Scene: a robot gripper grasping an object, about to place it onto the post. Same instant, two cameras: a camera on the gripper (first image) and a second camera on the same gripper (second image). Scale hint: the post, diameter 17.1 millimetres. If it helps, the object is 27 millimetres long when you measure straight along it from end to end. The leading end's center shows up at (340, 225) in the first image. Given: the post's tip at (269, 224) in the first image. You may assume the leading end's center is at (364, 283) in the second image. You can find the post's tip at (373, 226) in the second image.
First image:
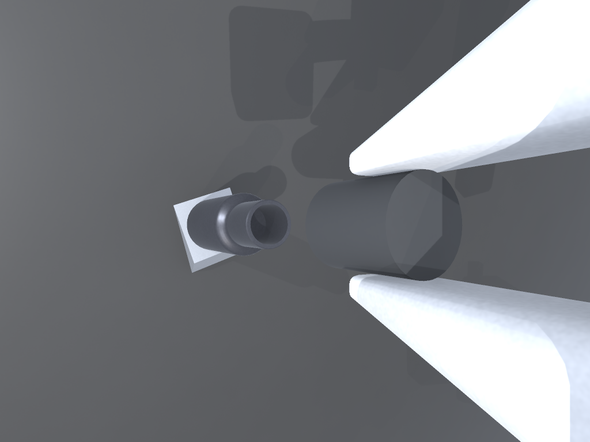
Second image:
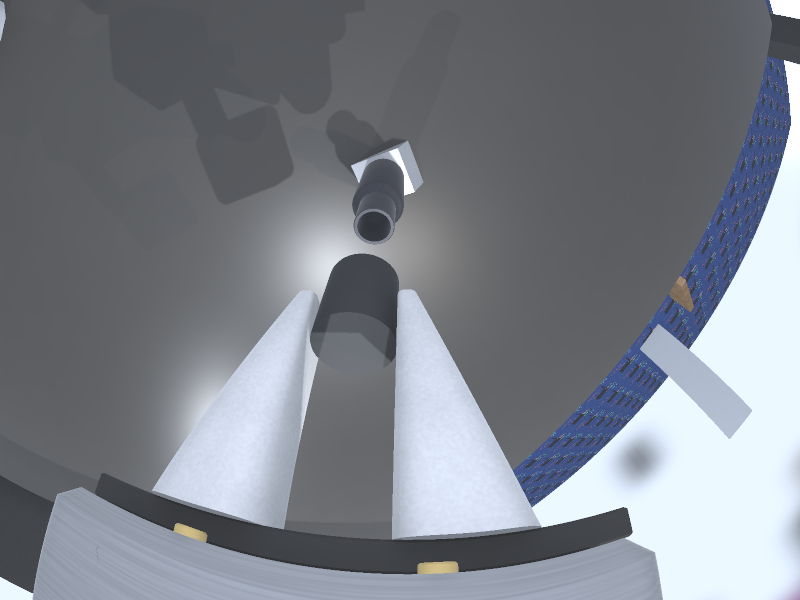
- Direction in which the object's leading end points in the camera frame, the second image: [0.01, -0.61, 0.80]
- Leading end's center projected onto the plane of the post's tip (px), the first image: (271, 225)
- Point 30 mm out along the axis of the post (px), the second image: (366, 267)
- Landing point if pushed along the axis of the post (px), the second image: (374, 225)

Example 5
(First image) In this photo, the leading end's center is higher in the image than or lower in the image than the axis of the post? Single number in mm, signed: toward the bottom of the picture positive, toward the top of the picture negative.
0

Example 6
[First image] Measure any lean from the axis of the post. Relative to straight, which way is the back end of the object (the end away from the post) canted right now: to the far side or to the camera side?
Far side

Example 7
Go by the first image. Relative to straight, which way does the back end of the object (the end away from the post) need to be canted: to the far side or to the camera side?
Camera side
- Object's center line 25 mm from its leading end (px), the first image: (419, 225)
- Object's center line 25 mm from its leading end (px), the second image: (354, 340)

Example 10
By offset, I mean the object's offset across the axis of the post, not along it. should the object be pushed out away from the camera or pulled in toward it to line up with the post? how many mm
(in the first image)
pulled in toward the camera, 1 mm
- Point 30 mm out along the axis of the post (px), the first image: (316, 224)

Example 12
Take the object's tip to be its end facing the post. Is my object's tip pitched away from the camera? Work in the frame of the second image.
Yes.

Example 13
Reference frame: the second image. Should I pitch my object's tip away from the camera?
No.
